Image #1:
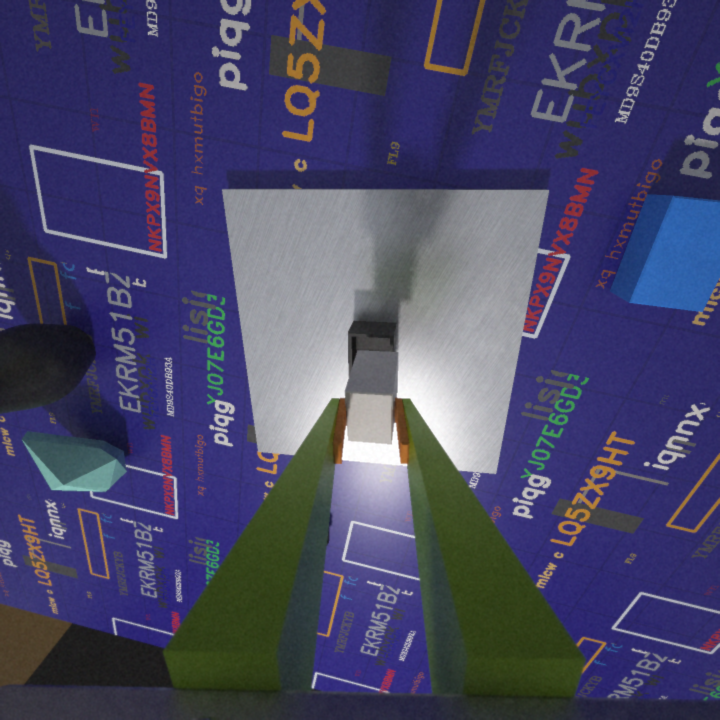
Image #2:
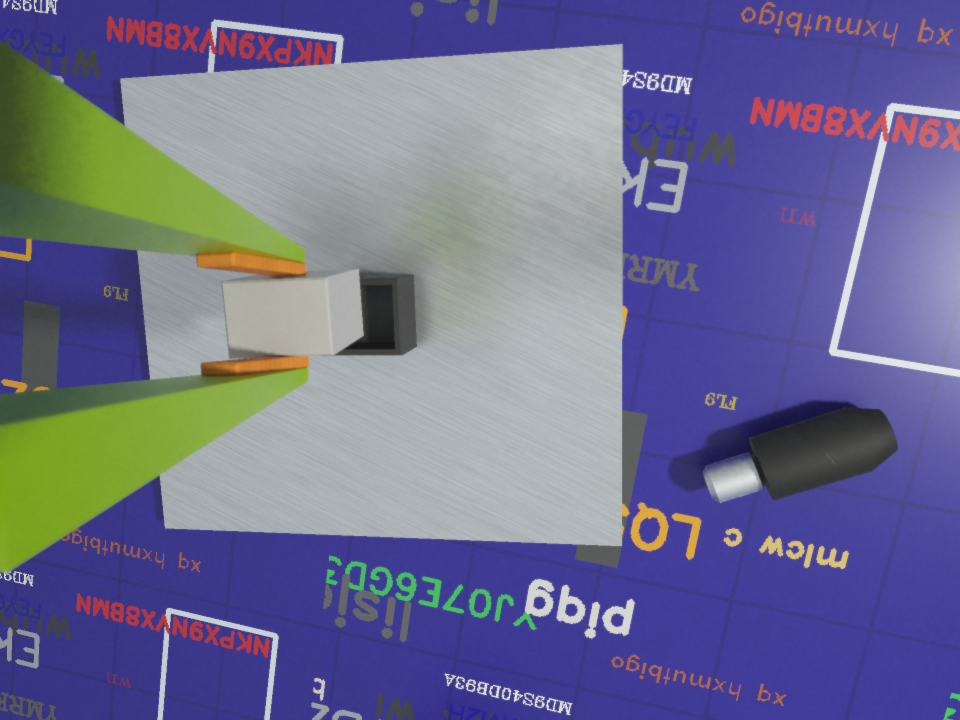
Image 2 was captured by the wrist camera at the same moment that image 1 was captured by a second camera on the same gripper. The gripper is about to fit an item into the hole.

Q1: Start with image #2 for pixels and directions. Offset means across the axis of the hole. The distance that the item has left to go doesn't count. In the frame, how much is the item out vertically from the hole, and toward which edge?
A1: 5 mm, toward the top edge
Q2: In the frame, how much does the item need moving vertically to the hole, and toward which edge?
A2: 5 mm, toward the bottom edge
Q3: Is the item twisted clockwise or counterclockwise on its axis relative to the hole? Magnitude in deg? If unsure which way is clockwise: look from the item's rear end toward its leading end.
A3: Counterclockwise, 1°
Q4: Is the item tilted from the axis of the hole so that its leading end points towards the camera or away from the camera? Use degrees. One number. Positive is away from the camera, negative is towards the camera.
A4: +5
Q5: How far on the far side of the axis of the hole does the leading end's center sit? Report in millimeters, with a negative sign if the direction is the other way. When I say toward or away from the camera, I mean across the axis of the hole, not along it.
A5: +1
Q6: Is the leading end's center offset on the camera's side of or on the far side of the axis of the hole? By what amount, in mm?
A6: Far side, 1 mm
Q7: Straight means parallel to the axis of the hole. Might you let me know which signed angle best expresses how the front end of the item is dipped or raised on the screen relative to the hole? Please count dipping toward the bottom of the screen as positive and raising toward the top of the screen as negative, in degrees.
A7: -2°
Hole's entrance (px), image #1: (370, 361)
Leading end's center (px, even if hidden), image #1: (378, 374)
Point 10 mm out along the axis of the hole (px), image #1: (367, 371)
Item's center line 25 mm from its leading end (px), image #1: (369, 414)
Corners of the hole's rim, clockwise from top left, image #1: (351, 336), (390, 338), (388, 384), (352, 382)
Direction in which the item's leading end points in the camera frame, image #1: [0.15, -0.50, 0.85]
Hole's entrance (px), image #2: (351, 317)
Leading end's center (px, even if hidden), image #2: (316, 304)
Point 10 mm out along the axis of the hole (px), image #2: (337, 322)
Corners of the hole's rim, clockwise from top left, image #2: (308, 286), (392, 284), (395, 349), (312, 349)
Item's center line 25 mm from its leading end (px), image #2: (281, 317)
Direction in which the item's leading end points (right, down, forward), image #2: [0.07, -0.17, 0.98]
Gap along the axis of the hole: 17 mm
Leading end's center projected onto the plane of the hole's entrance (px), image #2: (341, 297)
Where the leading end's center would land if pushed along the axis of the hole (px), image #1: (382, 356)
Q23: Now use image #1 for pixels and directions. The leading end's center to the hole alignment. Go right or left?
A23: Left
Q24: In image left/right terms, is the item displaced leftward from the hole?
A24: No
